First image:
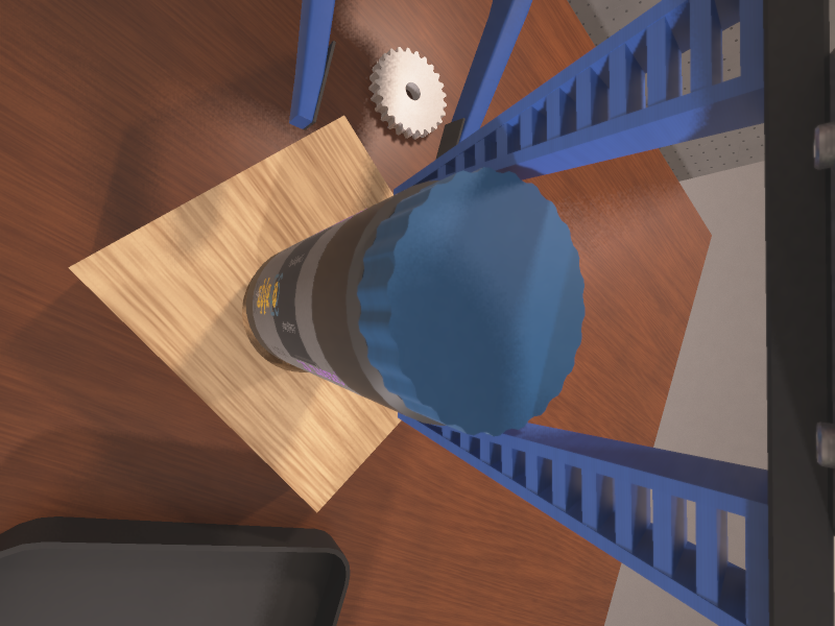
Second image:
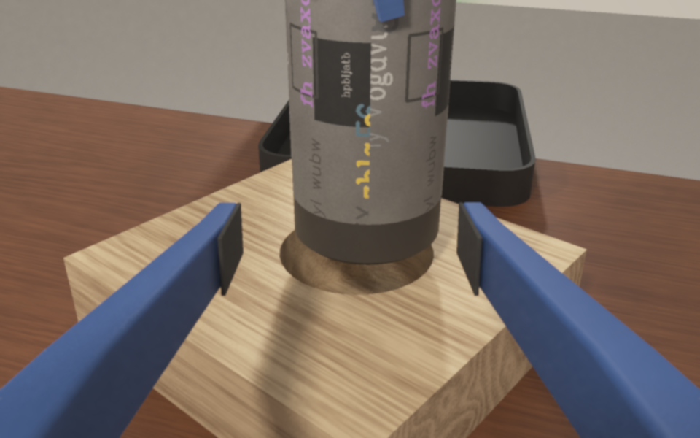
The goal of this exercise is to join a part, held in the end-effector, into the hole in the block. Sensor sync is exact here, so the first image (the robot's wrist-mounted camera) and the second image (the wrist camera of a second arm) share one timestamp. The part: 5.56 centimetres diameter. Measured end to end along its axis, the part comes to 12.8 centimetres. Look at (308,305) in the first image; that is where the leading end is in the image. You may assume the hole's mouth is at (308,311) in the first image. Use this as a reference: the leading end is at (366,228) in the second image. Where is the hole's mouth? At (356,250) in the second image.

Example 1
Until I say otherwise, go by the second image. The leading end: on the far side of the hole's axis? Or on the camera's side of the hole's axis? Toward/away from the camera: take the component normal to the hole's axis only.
camera's side

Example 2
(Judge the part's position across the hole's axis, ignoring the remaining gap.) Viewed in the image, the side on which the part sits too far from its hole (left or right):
Right

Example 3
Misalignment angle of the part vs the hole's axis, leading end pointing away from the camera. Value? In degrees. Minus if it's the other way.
0
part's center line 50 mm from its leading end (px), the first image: (350,304)
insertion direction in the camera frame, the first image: [-0.55, 0.00, 0.84]
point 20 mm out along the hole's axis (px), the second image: (356,205)
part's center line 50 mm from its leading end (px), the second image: (368,105)
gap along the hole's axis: 11.1 mm
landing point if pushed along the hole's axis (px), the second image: (366,253)
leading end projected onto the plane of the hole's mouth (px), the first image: (302,305)
